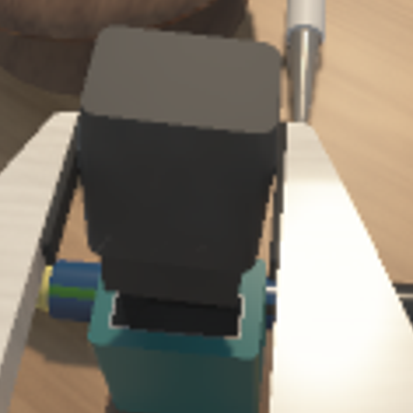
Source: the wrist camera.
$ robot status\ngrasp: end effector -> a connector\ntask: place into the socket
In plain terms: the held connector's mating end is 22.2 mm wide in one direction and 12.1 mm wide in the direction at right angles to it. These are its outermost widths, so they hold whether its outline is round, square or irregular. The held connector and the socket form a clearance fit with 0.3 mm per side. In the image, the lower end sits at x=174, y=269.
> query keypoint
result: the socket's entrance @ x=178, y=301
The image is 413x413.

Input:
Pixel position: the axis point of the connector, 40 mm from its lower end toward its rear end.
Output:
x=181, y=116
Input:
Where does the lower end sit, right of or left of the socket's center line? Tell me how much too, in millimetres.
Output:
right, 0.1 mm
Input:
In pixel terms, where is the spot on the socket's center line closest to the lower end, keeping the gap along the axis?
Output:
x=173, y=270
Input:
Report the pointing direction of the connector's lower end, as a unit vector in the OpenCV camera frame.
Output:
[-0.06, 0.69, 0.72]
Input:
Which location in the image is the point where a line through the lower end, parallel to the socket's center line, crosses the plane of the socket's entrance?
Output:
x=179, y=300
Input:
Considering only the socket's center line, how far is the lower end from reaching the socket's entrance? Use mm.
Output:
11.4 mm
